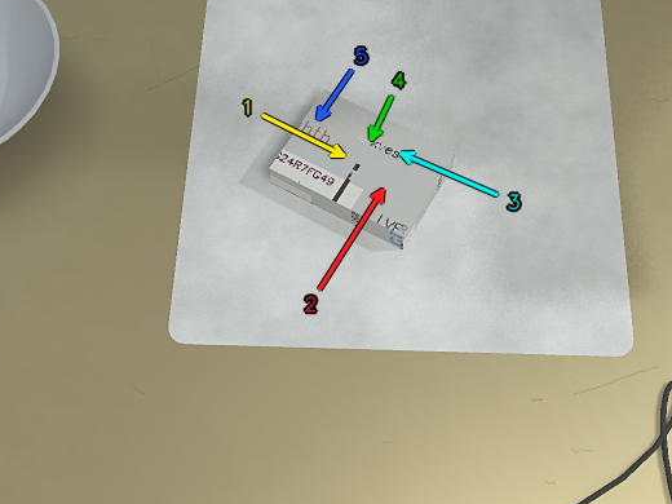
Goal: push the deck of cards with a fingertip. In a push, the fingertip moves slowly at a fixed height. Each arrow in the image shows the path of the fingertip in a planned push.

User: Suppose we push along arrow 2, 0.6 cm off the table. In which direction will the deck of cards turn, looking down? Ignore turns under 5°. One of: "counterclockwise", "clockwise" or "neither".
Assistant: counterclockwise

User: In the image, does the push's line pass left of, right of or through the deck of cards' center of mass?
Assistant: Right of it

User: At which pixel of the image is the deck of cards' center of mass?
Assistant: [362, 167]

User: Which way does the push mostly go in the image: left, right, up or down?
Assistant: up

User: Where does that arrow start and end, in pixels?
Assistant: From [320, 288] to [382, 190]
